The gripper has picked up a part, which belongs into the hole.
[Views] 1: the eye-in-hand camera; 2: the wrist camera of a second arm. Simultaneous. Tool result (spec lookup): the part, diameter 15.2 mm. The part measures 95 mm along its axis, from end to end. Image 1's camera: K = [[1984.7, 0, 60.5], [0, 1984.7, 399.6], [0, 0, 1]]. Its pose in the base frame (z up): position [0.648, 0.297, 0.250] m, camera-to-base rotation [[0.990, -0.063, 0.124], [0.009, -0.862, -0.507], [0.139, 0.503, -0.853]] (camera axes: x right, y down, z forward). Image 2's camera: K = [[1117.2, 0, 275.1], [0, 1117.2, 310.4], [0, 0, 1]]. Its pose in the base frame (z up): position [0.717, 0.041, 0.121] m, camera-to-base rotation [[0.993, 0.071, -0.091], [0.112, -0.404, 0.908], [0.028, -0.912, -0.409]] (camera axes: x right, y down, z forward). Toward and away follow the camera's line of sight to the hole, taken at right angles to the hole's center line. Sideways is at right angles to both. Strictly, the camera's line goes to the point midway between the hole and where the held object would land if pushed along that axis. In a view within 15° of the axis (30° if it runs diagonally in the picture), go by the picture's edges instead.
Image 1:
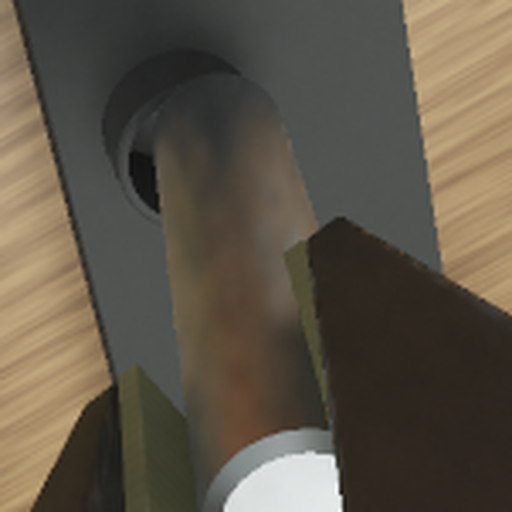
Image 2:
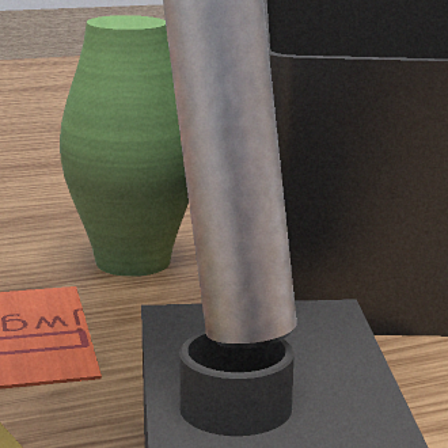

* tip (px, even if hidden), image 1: [217, 134]
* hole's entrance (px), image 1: [196, 158]
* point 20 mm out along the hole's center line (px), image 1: [232, 232]
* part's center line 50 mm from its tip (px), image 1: [254, 297]
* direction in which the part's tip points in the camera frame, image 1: [0.00, -0.42, 0.91]
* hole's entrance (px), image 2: [236, 349]
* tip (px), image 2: [252, 335]
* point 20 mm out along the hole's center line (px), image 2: [238, 235]
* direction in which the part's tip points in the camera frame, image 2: [0.10, 0.95, 0.30]
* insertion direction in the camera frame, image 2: [-0.03, 0.91, 0.41]
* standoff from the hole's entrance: 0.1 cm
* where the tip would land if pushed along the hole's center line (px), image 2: [252, 341]
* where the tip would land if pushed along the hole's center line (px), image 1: [215, 129]

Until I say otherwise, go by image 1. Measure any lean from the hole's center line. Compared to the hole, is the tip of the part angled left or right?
Right.

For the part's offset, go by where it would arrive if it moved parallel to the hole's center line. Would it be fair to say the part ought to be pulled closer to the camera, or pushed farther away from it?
pushed

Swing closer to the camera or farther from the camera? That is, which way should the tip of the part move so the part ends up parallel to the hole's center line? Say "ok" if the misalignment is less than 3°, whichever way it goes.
closer

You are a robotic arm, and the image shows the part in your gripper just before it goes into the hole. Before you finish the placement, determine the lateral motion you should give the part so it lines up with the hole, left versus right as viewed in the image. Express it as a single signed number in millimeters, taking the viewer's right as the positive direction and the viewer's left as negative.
-3 mm

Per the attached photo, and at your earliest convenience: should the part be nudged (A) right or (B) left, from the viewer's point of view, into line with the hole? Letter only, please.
B

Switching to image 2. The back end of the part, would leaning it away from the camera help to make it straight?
No

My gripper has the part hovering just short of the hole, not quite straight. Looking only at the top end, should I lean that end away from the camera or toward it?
Toward the camera.

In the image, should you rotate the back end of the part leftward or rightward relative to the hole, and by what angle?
Rightward, 7°
